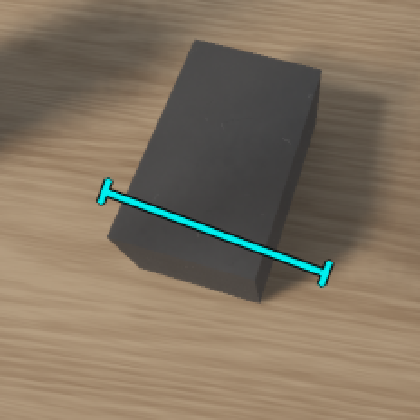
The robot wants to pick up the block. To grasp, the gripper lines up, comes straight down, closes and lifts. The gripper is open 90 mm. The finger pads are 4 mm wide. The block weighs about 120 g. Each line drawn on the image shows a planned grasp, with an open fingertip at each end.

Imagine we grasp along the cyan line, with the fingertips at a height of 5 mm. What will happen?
It's held firmly, and lifts cleanly.
